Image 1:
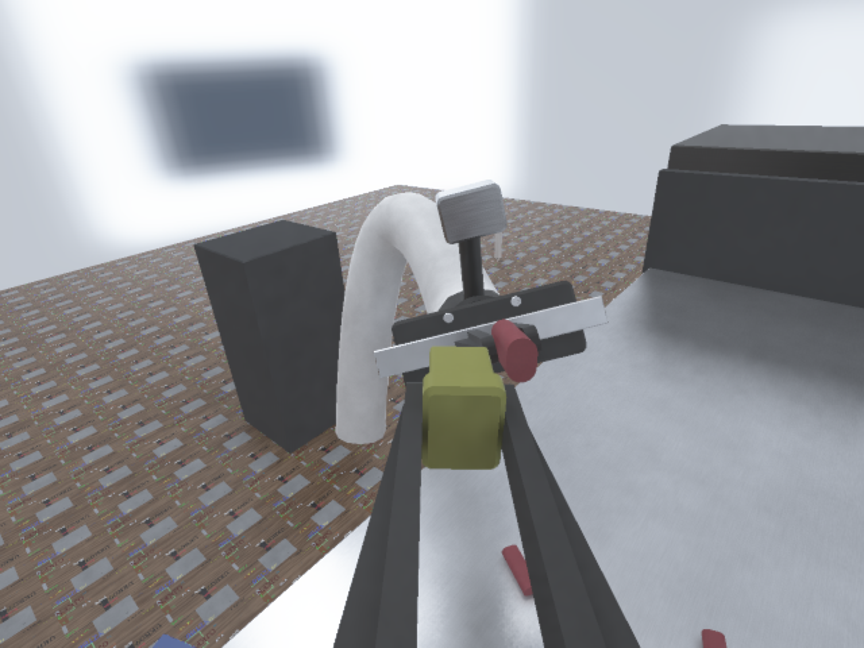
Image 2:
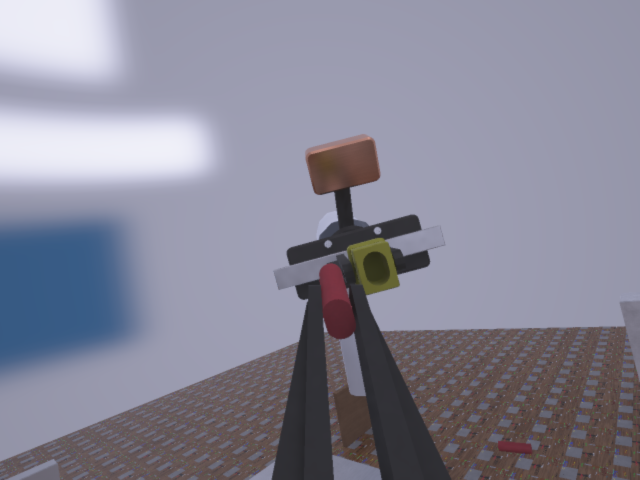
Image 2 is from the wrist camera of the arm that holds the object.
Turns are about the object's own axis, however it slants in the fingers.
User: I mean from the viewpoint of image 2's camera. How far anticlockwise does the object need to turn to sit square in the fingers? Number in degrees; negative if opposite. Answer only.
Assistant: -15
